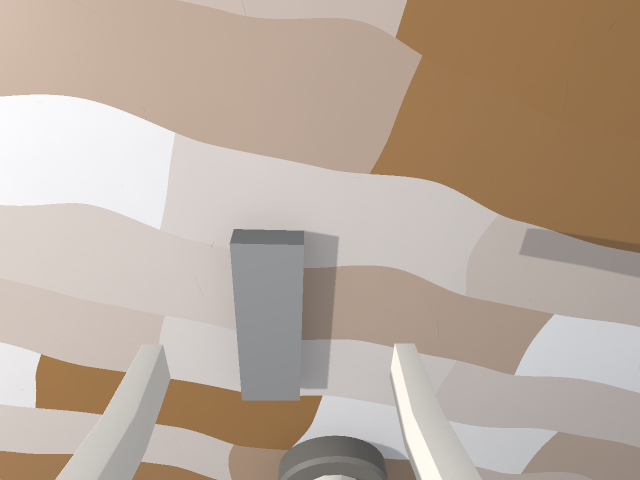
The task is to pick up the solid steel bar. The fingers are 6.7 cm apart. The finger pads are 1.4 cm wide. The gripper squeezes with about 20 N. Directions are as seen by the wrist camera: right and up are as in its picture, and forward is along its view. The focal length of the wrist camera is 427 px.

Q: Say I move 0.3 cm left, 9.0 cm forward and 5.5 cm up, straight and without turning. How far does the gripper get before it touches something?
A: All the way
